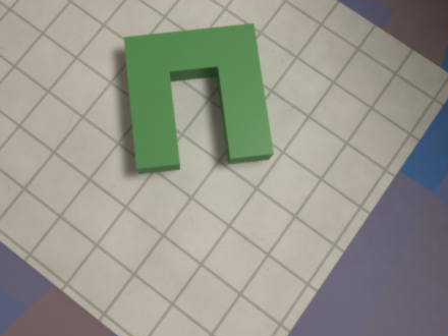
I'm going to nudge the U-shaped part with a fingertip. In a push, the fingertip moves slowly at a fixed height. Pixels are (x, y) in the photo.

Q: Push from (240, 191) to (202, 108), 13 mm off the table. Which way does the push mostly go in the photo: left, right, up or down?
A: up

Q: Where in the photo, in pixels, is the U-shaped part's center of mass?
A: (195, 91)

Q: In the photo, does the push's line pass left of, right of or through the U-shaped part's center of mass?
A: Through it

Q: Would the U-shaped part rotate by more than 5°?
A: No.
